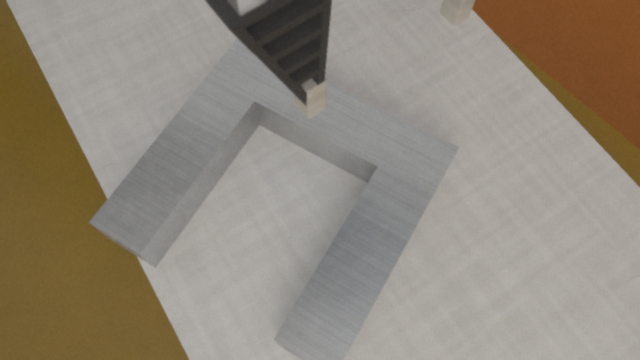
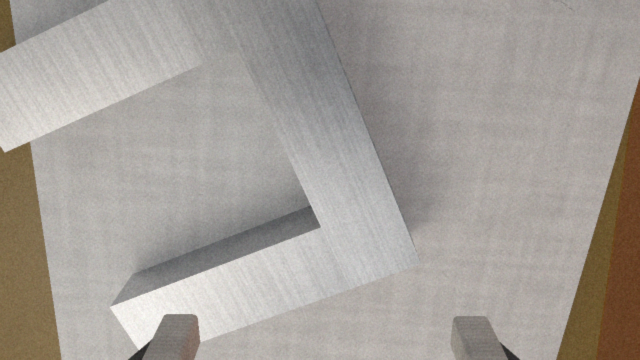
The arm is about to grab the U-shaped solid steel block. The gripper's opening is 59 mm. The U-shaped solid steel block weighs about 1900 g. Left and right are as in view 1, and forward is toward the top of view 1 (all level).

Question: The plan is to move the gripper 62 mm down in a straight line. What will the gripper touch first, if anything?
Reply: Nothing
